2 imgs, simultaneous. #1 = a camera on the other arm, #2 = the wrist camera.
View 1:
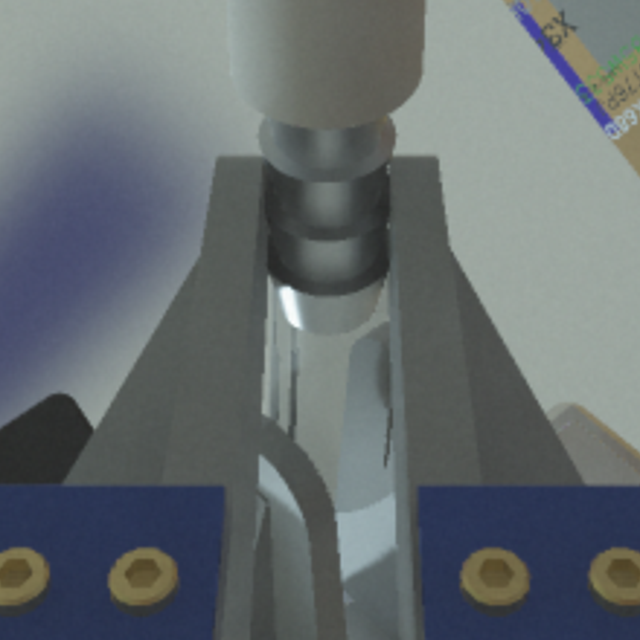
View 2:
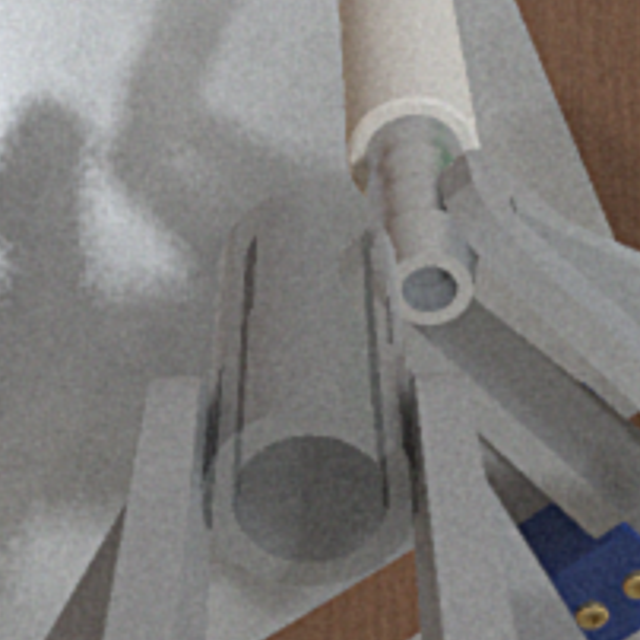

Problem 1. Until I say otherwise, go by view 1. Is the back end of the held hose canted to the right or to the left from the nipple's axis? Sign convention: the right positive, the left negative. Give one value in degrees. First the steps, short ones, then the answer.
Leading end at [353, 250]
30 mm back along its center line: [341, 406]
If it were straight, that would be at [352, 416]
The difference has a component of 10.6 px to the left
At about 7.9 px/mm, that's 10.6 / 7.9 = 1.3 mm
Its back end leans asin(1.3 / 30) = 2° that way, so its leading end points to the right
Answer: -2

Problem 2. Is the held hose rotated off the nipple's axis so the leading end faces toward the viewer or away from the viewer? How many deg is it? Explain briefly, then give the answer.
Leading end at [353, 250]
30 mm back along its center line: [341, 406]
If it were straight, that would be at [352, 416]
The difference has a component of 9.8 px away from the viewer
At about 6.45 px/mm, that's 9.8 / 6.45 = 1.5 mm
Its back end leans asin(1.5 / 30) = 3° that way, so its leading end points toward the viewer
Answer: Toward, 3°

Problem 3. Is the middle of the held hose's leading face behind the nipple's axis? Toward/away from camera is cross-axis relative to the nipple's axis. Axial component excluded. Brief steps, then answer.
View 1: leading end at [353, 250], nipple at [328, 296]
View 2: leading end at [308, 266], nipple at [429, 289]
Let g be the gap along the axis, d the offset away from view 1's camera, and s the offset to the right in view 1
s ≈ 2.7 mm
In view 1 it looks -5.2 mm out along the axis: 0.67 g - 0.74 d + 0.01 s = -5.2
In view 2 it looks -12.4 mm across the axis (right is positive): -0.58 d - 0.82 s = -12.4
Solving: g = 11.6 mm, d = 17.6 mm
Answer: Yes

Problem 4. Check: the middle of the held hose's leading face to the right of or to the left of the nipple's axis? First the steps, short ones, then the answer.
Leading end at [353, 250], nipple at [328, 296]
Gap along the axis ≈ 11.8 mm
Pushed straight on, it lands at [353, 175]
Its miss has a component of 25.2 px to the right
Scale that way ≈ 9.46 px/mm
Offset = 25.2 / 9.46 = 2.7 mm
Answer: Right
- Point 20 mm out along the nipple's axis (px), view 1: [329, 422]
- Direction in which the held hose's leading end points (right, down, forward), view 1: [0.04, -0.78, -0.63]
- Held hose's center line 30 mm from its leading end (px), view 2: [309, 434]
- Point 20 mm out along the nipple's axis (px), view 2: [442, 398]
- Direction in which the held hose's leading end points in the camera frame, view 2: [-0.01, -0.45, 0.89]
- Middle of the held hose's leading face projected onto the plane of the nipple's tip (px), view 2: [307, 206]
